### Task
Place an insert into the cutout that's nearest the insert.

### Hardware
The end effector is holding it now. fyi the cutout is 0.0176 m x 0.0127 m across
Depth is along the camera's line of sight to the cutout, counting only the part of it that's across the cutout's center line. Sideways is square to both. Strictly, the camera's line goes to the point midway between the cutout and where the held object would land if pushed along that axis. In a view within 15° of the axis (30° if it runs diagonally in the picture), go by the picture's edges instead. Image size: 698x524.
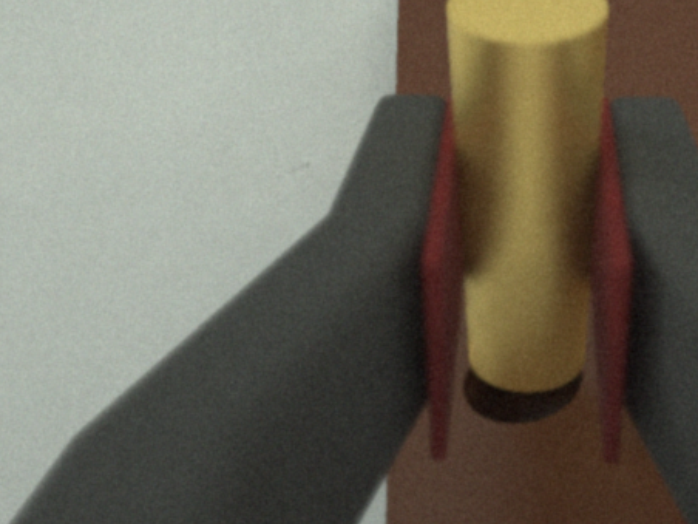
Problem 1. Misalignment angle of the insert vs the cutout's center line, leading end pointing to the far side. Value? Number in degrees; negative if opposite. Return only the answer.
-2
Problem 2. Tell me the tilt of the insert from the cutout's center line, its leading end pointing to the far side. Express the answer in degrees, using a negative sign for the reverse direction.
-2
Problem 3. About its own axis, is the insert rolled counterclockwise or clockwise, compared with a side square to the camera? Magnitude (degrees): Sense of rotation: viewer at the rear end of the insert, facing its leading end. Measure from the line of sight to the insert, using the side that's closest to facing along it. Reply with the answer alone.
0°
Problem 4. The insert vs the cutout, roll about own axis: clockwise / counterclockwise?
Clockwise
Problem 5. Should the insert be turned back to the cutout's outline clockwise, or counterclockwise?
counterclockwise
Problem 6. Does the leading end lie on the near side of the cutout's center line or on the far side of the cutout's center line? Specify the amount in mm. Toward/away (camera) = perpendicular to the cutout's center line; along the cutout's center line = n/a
Near side, 2.7 mm
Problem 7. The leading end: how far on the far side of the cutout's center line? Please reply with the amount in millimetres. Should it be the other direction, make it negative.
-2.7
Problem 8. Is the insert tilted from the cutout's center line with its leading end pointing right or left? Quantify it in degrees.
Left, 14°
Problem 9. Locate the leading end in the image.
x=527, y=356
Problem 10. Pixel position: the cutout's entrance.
x=522, y=380
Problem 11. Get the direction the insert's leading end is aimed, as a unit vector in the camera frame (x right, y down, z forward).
[0.02, 0.71, 0.70]
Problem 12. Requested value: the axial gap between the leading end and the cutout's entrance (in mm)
11.1 mm
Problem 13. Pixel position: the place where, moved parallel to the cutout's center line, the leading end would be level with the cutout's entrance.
x=542, y=389
